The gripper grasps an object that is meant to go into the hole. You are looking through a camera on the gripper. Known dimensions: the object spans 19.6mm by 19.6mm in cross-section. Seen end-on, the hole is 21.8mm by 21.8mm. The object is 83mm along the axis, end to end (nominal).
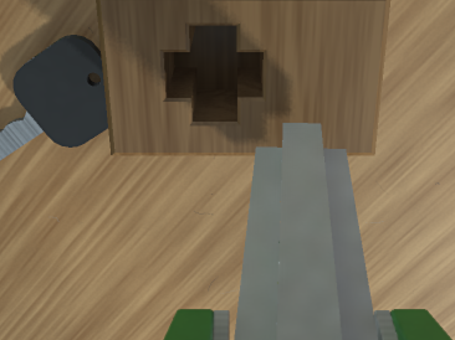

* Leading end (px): (300, 164)
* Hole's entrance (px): (213, 76)
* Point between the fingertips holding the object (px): (300, 328)
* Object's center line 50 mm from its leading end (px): (303, 292)
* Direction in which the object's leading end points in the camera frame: [0.06, -0.50, 0.86]
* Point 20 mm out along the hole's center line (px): (210, 106)
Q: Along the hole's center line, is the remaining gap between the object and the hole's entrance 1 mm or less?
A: No
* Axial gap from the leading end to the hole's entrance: 9.5 mm
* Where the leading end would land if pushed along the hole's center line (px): (297, 147)
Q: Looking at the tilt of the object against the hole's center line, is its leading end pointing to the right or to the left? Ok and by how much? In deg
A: Right, 3.7 degrees
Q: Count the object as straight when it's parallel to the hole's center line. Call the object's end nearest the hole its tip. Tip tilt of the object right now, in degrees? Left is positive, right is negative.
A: -3.7°
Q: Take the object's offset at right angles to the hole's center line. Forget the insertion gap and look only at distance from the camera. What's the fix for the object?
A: Move it toward the camera.
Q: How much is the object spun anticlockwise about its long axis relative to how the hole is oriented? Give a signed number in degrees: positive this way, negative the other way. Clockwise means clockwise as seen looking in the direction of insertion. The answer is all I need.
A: 0.0
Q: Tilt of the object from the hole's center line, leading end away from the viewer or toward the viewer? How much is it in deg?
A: Toward, 0.1 degrees
